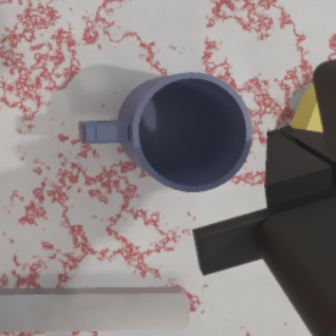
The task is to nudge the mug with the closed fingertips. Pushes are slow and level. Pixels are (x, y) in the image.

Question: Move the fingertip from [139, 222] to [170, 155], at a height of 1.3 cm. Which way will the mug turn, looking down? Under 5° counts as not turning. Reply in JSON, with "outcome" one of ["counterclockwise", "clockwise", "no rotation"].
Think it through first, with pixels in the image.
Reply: In the image, it goes mostly up.
The center of mass is at [166, 128]. Projected to the push's height, it's at [160, 127].
The push's line passes right of the center of mass.
Pushing up, right of the center of mass, turns it counterclockwise.
Answer: {"outcome": "counterclockwise"}
